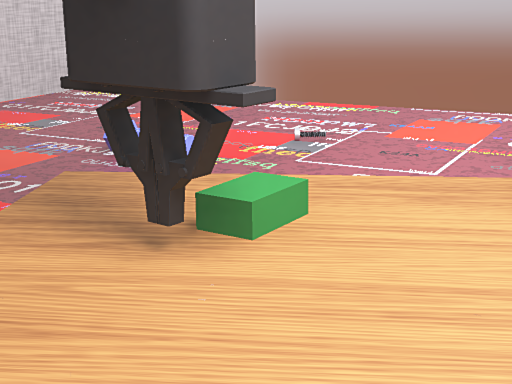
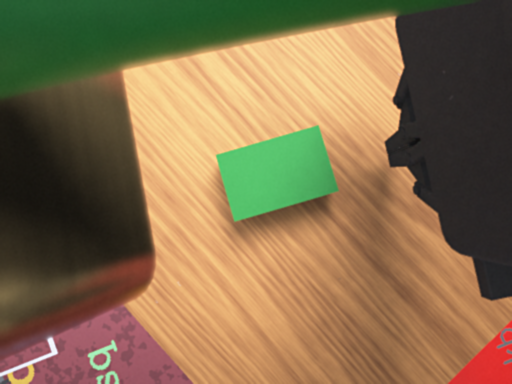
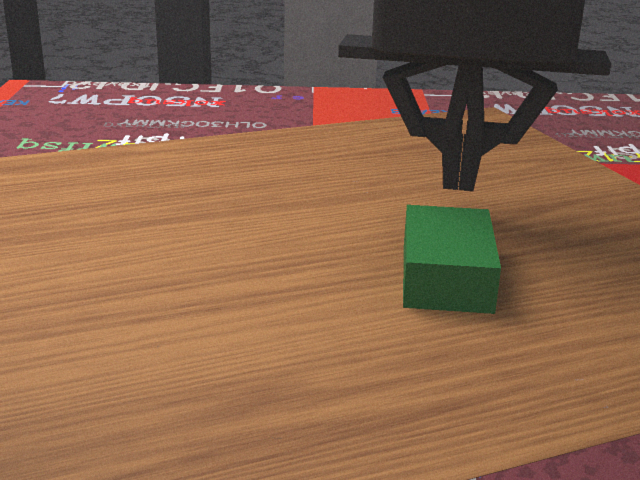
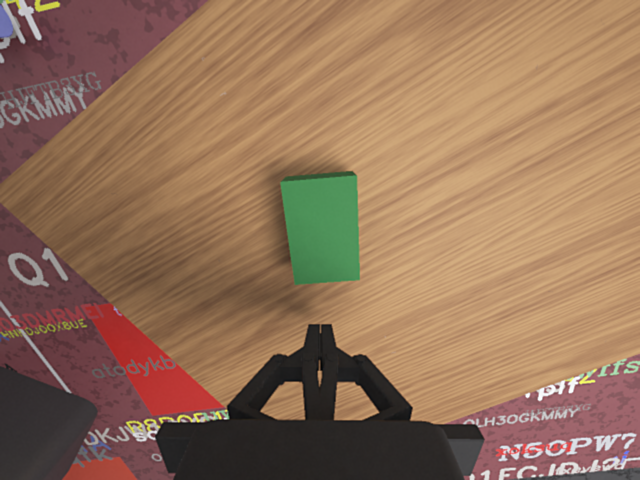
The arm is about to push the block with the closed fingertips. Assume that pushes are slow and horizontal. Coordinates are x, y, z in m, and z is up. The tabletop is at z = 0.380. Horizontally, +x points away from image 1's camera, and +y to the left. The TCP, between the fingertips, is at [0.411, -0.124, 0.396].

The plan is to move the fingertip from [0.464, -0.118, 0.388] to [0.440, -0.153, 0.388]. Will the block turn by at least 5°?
Yes
